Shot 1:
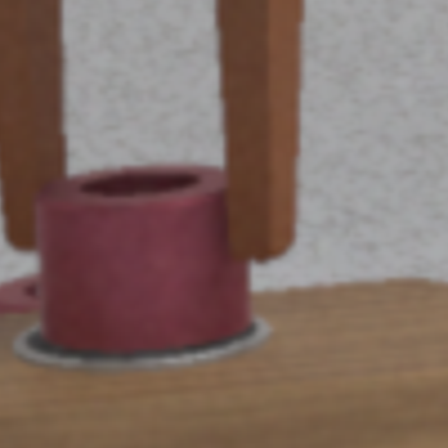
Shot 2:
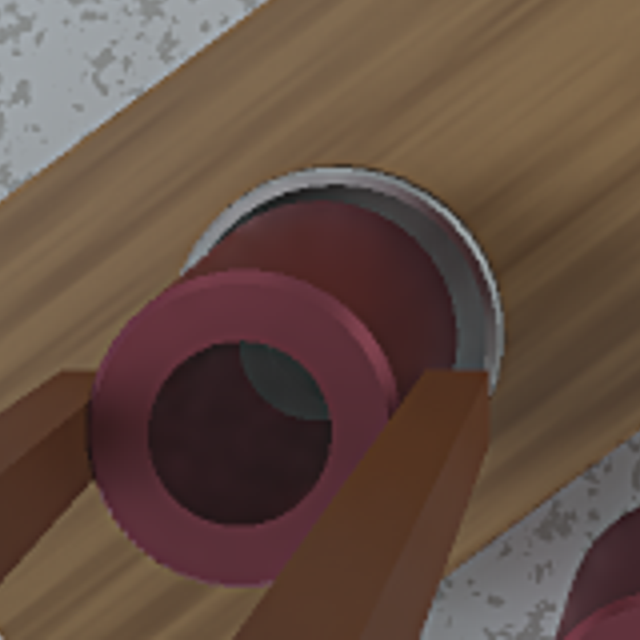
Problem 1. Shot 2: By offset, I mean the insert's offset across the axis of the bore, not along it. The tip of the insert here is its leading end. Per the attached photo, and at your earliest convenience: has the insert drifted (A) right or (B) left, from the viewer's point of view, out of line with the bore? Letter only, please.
B

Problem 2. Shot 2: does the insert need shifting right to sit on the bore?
yes
